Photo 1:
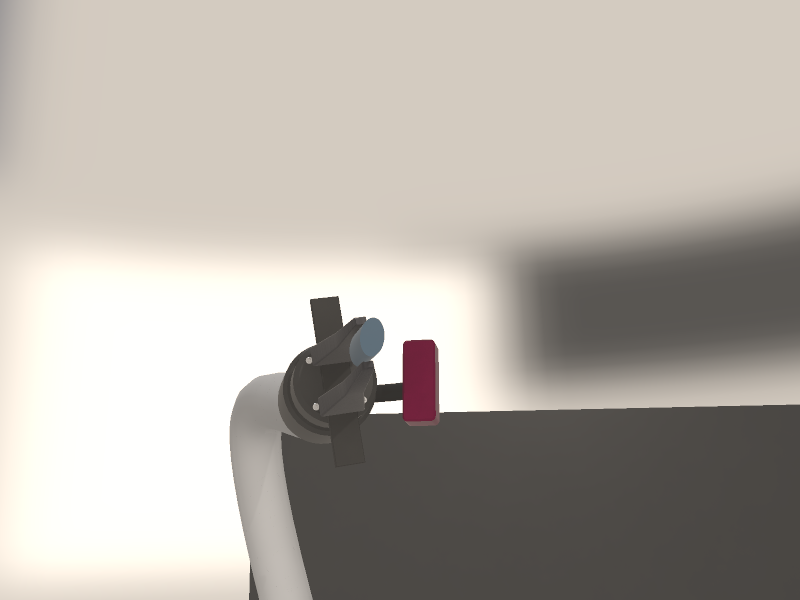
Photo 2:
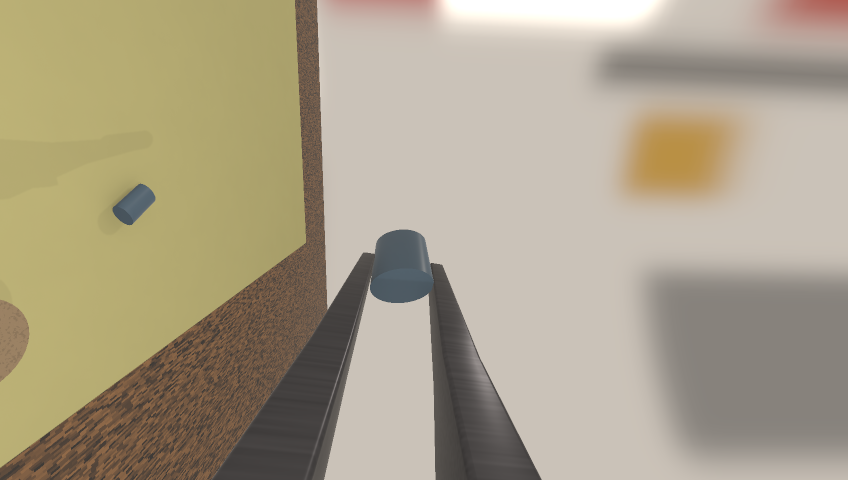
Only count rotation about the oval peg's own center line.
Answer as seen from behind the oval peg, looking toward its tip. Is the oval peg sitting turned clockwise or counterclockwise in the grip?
Counterclockwise
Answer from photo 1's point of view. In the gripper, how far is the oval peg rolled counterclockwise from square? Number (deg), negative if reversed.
-15
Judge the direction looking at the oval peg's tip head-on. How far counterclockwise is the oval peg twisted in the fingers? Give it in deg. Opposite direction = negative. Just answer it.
-15
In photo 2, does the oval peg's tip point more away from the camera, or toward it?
Away
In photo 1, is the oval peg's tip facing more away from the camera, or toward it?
Toward
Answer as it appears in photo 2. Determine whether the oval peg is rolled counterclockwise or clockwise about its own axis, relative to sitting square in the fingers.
Counterclockwise
